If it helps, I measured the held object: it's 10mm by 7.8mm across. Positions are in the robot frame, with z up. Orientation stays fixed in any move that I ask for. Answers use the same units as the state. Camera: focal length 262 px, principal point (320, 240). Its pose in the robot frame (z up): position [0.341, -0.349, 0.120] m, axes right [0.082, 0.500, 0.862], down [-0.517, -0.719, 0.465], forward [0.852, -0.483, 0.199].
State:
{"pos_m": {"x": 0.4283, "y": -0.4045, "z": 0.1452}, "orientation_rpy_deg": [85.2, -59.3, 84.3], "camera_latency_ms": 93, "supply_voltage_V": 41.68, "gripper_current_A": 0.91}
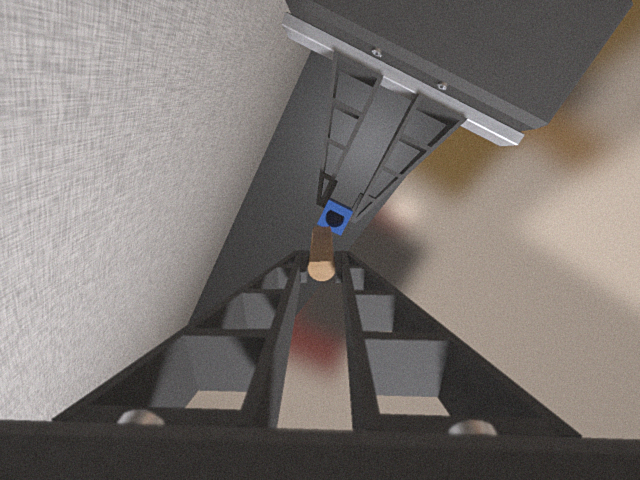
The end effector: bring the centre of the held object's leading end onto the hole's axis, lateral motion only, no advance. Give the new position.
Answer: {"x": 0.4304, "y": -0.3963, "z": 0.1477}
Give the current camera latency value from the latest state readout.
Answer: 93 ms
